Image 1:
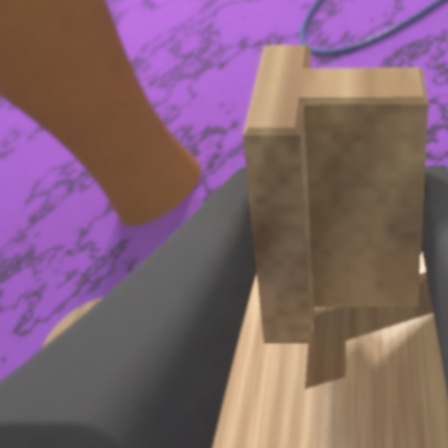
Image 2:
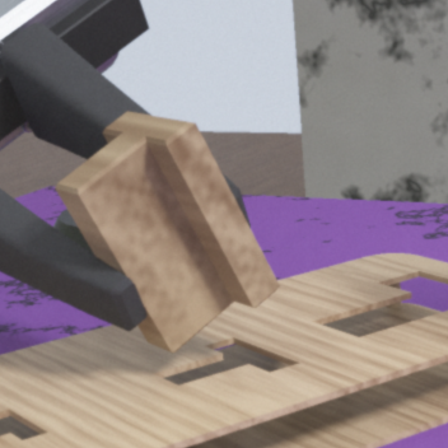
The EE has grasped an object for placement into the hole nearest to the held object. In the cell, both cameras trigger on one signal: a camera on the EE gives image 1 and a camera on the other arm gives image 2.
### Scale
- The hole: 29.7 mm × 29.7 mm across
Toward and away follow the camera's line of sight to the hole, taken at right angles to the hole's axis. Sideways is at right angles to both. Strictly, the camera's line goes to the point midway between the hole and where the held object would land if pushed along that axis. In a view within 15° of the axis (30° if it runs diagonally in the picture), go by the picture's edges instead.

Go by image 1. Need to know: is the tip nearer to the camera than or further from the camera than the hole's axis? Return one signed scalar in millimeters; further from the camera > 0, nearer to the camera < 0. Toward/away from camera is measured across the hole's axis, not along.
-3

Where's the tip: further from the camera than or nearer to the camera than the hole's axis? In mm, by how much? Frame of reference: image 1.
3 mm nearer

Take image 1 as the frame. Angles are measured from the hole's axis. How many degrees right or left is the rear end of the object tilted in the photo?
23° right.

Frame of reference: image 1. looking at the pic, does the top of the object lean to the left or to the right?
right

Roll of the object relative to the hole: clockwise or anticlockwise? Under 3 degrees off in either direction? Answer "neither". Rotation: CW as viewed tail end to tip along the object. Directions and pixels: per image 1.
neither
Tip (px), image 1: (343, 288)
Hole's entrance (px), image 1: (370, 310)
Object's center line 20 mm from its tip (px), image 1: (342, 211)
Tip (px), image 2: (204, 313)
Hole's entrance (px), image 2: (216, 364)
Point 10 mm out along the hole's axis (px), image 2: (213, 325)
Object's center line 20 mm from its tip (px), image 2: (168, 249)
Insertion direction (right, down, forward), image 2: [0.08, 0.93, 0.37]
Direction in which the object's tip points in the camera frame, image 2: [0.42, 0.72, 0.55]
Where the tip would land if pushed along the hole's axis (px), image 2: (209, 360)
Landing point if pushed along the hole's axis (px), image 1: (369, 326)
